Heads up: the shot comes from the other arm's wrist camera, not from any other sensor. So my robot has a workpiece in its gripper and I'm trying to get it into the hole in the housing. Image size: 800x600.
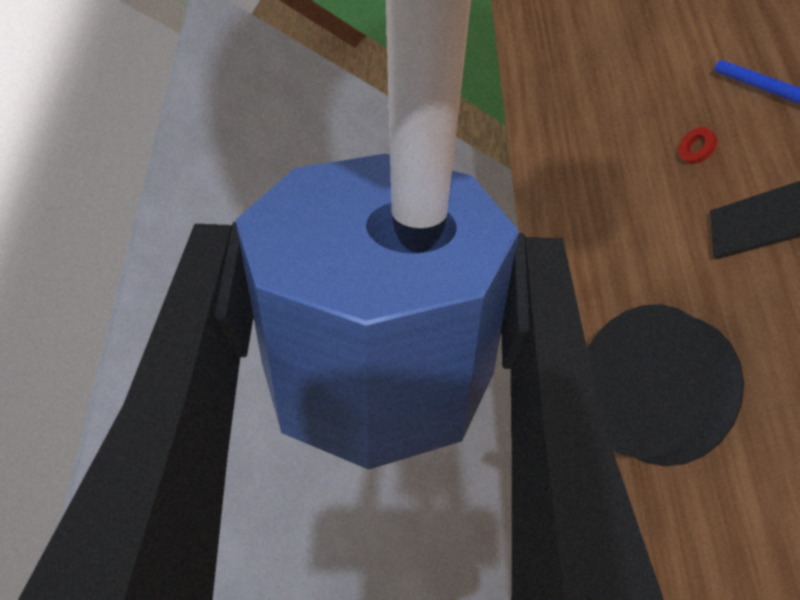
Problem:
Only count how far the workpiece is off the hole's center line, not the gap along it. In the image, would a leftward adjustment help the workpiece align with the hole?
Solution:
Yes
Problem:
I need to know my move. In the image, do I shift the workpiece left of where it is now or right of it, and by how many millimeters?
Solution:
Left of it, 1.3 mm
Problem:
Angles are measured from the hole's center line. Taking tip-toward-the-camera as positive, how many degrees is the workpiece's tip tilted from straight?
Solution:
-2 degrees
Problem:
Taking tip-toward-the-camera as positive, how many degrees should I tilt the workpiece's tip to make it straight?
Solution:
2 degrees
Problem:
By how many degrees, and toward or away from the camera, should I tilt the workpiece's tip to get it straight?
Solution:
2 degrees, toward the camera.
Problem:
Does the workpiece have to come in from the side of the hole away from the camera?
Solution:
Yes
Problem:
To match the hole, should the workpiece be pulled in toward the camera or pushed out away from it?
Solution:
Pulled in
